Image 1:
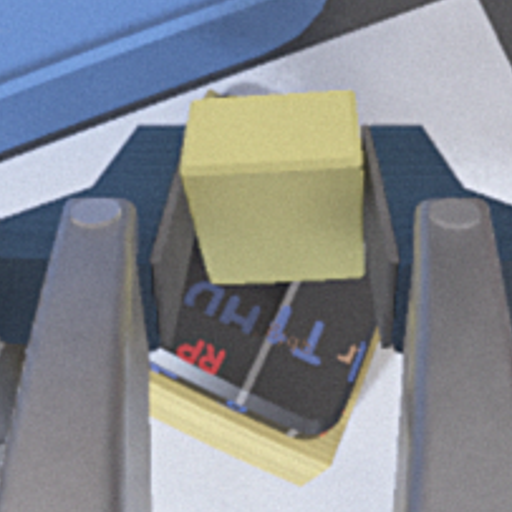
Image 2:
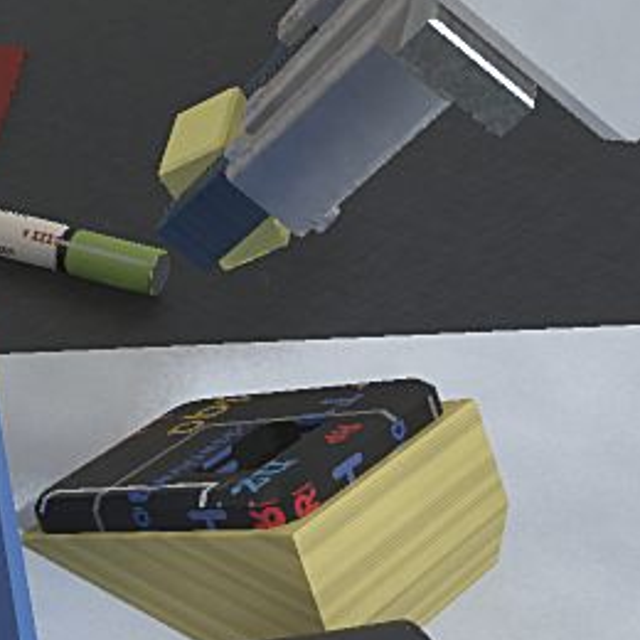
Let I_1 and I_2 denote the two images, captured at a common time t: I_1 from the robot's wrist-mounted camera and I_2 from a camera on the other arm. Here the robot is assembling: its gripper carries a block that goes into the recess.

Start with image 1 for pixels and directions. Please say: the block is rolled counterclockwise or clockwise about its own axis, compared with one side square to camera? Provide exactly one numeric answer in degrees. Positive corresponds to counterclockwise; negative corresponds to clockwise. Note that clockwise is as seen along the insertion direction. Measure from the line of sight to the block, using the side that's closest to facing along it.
-6
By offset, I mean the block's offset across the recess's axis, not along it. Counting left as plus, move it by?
6.5 mm
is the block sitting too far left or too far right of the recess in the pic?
too far right
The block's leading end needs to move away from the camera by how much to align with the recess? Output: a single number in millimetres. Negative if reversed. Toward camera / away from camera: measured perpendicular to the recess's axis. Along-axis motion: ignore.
10.4
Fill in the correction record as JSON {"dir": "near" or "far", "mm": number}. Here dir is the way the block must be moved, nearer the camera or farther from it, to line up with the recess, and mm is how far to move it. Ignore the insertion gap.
{"dir": "far", "mm": 10.4}
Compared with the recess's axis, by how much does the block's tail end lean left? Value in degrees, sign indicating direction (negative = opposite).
20
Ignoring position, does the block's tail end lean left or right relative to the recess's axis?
Left
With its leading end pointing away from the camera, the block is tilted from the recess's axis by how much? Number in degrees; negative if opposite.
-1
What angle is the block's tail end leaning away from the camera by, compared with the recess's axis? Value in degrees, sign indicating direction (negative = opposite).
1
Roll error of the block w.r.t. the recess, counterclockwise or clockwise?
Counterclockwise
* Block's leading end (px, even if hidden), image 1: [287, 246]
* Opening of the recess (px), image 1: [223, 279]
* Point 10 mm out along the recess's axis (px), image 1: [233, 253]
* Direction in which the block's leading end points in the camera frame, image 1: [0.08, 0.76, 0.65]
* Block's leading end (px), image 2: [264, 227]
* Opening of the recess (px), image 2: [260, 445]
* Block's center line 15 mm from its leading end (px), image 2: [216, 157]
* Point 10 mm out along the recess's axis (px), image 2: [241, 390]
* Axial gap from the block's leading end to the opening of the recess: 35.2 mm
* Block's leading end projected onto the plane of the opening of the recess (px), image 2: [332, 424]
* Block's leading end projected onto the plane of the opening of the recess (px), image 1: [235, 344]
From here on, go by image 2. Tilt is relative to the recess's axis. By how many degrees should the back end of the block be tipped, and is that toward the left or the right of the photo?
14°, toward the right.
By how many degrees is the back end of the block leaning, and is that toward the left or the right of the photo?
14°, toward the left.
